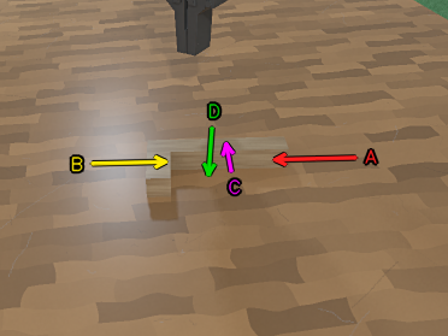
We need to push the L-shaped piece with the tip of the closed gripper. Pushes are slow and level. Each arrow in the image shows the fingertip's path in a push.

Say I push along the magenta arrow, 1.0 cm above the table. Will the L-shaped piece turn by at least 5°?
Yes
